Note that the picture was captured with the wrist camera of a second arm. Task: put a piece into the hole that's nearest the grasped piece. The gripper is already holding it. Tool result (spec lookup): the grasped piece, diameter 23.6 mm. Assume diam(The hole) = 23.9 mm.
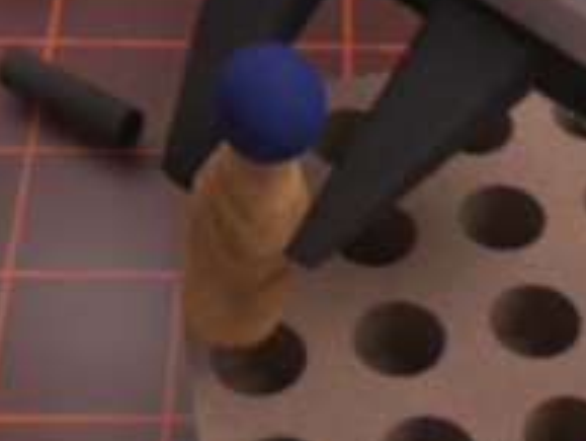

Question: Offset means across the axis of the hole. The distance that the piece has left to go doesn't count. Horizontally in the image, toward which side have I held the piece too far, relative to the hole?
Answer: The left.
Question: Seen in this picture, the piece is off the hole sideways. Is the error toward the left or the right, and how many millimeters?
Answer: Toward the left, 5.5 mm
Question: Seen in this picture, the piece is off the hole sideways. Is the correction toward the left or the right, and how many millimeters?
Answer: Toward the right, 5.5 mm
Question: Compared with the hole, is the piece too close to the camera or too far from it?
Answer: Too far
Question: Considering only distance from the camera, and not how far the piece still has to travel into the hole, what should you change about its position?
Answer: Move it closer to the camera
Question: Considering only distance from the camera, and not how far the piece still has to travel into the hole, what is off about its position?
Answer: It is too far from the camera
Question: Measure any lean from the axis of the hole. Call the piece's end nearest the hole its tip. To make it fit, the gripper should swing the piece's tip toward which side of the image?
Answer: Right
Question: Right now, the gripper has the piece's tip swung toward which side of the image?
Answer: Left
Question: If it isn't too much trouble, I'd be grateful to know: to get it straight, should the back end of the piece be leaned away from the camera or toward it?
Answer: Away
